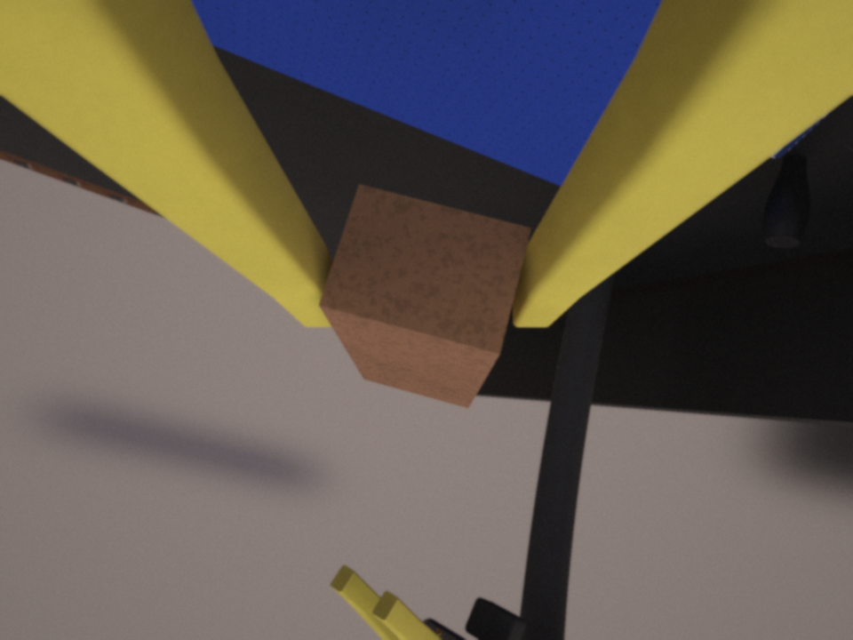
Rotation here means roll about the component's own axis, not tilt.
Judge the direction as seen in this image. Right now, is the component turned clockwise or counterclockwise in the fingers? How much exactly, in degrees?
clockwise, 16 degrees

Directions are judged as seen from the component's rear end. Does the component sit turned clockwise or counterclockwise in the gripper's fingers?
clockwise

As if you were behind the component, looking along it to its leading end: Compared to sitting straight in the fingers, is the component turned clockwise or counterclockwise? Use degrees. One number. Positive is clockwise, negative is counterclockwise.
+16

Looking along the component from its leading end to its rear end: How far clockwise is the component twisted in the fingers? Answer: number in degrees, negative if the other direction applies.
-16
